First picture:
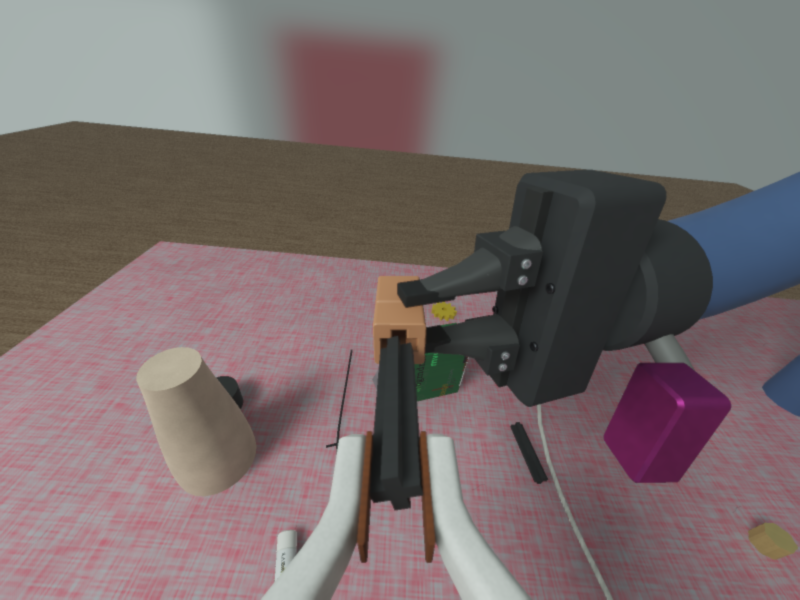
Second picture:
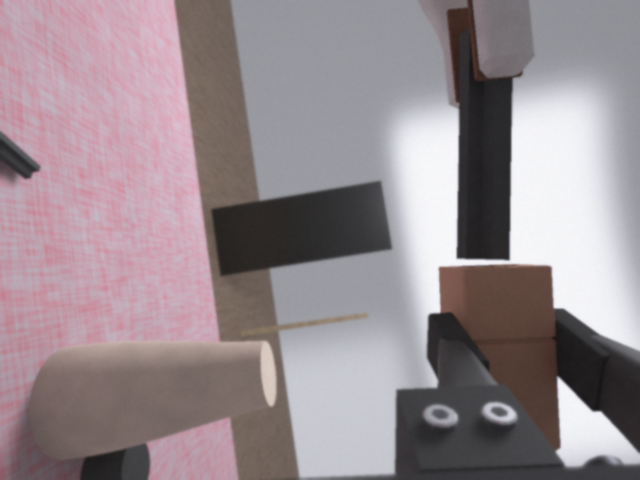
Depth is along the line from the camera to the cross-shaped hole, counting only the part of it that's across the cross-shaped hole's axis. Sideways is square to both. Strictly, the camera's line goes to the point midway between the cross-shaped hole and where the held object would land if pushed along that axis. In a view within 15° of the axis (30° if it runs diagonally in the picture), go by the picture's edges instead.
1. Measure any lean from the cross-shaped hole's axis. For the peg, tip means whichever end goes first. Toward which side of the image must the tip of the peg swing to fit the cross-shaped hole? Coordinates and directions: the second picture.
Right
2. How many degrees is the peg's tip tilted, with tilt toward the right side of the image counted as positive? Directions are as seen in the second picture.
-3°
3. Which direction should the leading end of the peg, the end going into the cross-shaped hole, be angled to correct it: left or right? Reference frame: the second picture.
right
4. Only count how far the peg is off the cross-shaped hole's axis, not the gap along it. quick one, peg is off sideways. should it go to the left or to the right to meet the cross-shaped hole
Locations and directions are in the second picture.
to the right
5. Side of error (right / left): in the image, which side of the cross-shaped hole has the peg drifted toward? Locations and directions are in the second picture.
Left
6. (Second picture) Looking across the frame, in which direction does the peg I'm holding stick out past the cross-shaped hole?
To the left.
